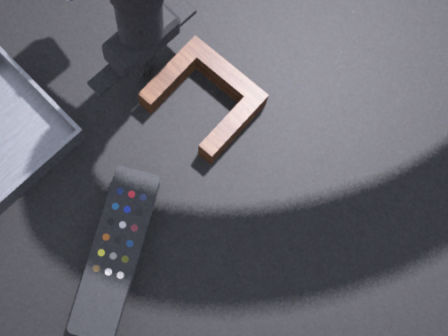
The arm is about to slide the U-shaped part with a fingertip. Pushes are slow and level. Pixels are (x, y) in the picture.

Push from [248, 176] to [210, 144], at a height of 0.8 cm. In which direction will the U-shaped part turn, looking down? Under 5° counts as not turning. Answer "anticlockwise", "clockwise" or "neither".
clockwise
